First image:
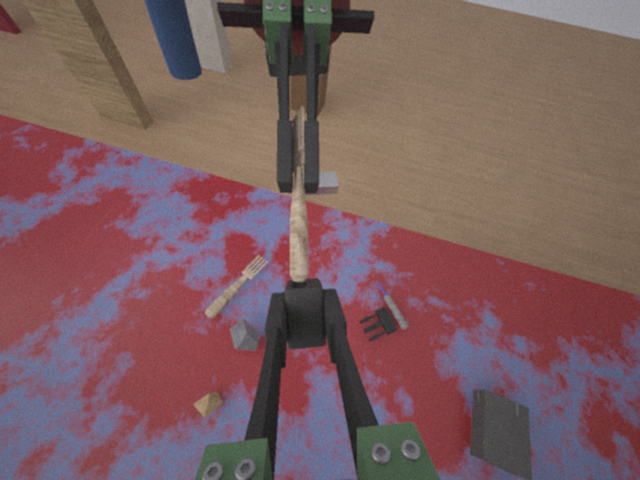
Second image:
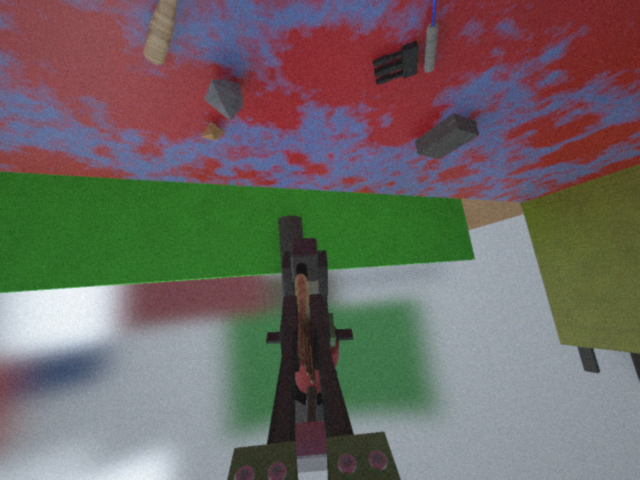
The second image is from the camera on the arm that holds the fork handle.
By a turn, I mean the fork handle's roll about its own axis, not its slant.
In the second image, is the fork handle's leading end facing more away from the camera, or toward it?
away

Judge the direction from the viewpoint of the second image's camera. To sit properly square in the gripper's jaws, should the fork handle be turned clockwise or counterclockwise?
clockwise

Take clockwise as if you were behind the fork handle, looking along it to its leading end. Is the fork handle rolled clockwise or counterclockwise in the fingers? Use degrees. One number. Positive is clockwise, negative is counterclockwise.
-20

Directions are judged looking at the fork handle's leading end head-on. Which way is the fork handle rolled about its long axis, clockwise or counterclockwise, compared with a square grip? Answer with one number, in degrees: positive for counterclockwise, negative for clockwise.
-20

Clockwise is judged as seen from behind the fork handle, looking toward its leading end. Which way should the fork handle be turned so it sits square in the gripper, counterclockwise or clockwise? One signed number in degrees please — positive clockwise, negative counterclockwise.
+20
